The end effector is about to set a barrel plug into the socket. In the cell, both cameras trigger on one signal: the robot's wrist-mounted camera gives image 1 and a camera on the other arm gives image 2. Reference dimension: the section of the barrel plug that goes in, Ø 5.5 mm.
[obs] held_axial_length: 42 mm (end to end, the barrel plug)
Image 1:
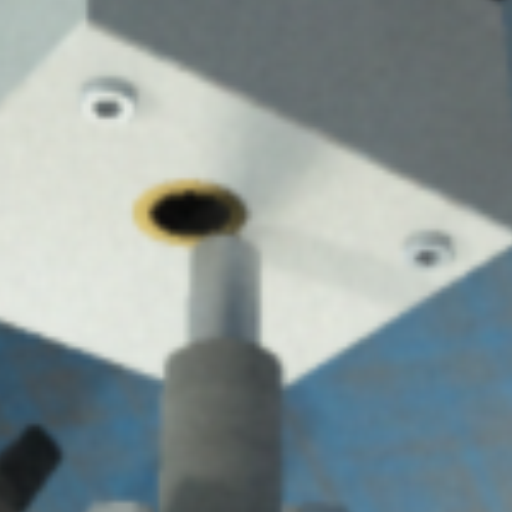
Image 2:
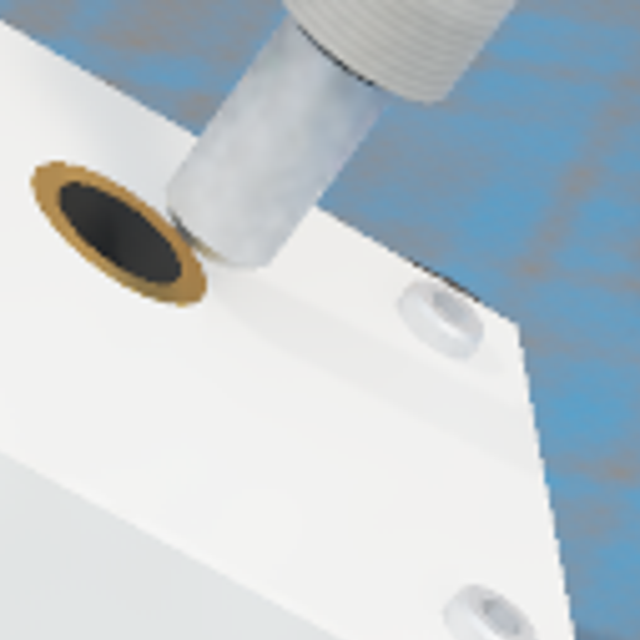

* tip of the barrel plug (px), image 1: (225, 247)
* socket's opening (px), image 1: (189, 214)
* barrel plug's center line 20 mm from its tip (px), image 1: (221, 478)
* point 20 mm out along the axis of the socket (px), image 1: (183, 443)
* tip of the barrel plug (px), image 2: (208, 238)
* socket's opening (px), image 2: (119, 234)
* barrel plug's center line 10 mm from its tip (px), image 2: (345, 48)
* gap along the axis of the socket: 0.18 cm
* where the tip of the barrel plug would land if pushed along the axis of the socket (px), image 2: (184, 270)
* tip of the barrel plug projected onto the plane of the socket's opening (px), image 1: (225, 228)
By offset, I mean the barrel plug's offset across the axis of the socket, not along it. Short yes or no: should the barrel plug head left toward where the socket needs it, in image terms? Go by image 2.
Yes
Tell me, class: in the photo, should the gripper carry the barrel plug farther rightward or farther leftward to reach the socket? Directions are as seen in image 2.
It should carry it farther leftward.
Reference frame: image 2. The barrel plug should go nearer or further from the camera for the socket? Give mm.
Nearer, 1.1 mm.
